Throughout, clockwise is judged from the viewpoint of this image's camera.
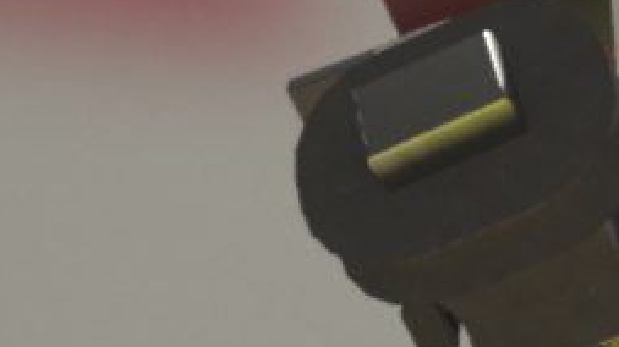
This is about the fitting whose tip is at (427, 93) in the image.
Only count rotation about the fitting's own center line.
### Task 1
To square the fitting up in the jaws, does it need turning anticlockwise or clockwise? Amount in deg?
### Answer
4 deg clockwise
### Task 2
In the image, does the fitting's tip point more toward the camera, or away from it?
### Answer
Toward
